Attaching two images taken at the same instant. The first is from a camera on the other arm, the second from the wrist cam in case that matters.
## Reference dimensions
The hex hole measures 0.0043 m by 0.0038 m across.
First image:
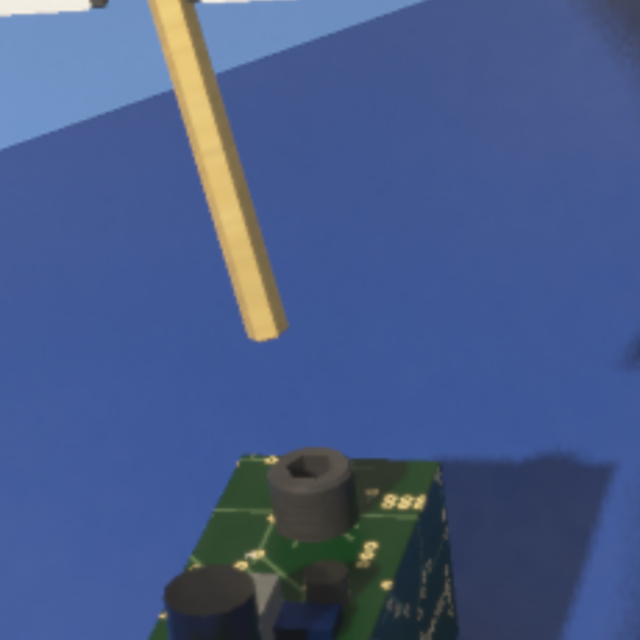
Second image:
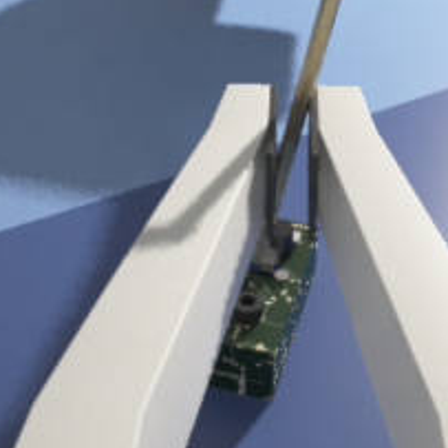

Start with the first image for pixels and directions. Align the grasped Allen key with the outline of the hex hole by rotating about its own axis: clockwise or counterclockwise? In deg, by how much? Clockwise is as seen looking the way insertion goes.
Hard to tell from this view: probably between 25° clockwise and 6° counterclockwise. I'd look again from closer, or from another side.
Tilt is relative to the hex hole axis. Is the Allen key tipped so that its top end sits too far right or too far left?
left
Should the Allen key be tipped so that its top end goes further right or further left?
right
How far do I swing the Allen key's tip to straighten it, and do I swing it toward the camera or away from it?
8°, away from the camera
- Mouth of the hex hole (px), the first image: [310, 466]
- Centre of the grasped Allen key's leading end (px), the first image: [269, 334]
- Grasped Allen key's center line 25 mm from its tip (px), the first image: [186, 54]
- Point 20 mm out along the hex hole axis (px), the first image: [283, 258]
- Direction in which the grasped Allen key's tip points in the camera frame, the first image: [0.26, 0.92, 0.31]
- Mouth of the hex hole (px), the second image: [247, 300]
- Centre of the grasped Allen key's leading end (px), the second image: [257, 259]
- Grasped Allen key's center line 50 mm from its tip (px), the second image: [304, 91]
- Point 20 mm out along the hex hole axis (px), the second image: [248, 238]
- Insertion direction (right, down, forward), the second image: [-0.08, 0.85, 0.51]
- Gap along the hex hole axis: 13 mm
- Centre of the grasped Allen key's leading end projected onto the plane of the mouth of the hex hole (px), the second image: [256, 299]
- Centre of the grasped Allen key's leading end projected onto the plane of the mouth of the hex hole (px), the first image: [287, 471]
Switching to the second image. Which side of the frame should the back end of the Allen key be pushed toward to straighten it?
Left
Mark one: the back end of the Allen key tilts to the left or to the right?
right
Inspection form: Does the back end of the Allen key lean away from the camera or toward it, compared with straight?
The back end leans 8° toward the camera.
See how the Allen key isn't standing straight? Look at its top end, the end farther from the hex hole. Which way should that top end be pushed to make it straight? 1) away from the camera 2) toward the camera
1
